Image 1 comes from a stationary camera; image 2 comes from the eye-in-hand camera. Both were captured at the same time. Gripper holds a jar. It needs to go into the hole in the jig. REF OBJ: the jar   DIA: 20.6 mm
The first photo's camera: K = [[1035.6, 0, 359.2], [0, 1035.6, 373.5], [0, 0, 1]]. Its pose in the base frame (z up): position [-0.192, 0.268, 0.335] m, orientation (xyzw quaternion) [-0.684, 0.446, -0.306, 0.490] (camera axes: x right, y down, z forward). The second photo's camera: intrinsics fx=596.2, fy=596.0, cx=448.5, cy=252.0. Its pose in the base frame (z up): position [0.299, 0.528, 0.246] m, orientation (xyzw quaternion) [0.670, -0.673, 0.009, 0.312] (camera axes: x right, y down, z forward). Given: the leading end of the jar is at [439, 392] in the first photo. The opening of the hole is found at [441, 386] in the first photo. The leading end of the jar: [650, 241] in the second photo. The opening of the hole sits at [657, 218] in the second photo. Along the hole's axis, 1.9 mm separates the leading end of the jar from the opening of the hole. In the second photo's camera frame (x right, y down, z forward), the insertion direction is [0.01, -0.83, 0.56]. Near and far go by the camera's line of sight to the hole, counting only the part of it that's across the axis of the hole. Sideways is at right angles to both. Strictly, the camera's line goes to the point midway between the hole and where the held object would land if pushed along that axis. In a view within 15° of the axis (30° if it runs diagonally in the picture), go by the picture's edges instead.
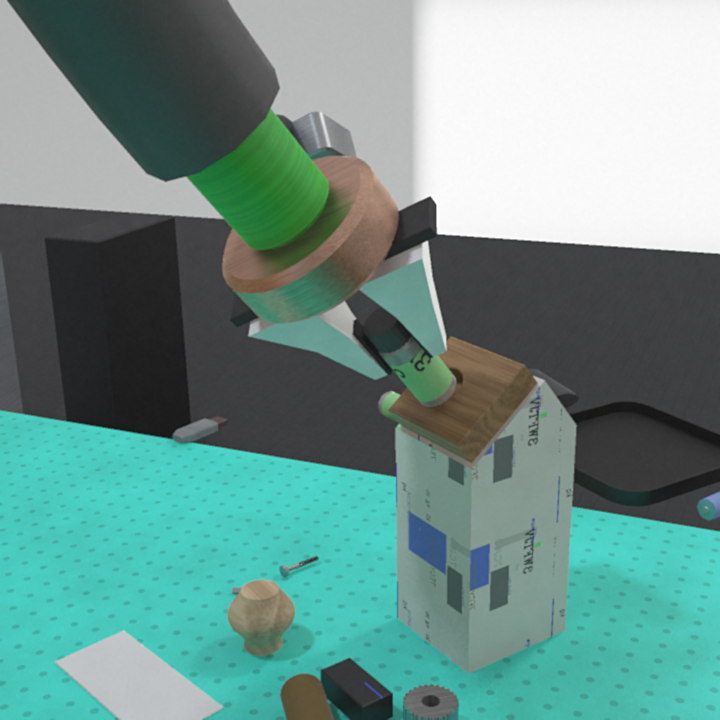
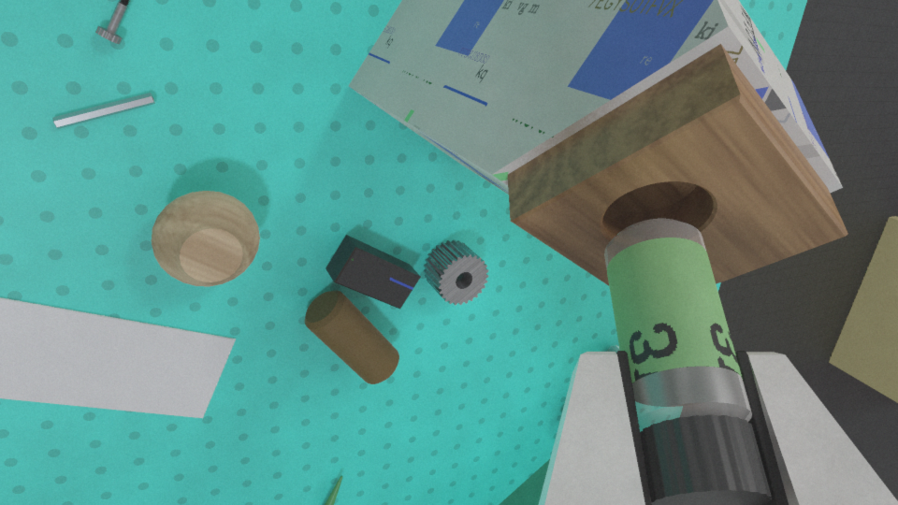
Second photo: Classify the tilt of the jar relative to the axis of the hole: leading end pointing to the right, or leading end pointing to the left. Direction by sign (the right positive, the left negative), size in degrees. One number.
0
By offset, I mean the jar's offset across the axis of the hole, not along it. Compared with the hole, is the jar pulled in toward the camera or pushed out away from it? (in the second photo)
Pushed out
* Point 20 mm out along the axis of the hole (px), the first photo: [421, 360]
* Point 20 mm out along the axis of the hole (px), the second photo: [676, 299]
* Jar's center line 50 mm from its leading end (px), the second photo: [702, 476]
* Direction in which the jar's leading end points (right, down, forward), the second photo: [0.01, -0.83, 0.56]
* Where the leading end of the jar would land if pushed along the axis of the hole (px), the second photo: [649, 234]
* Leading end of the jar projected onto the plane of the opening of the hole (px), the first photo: [441, 394]
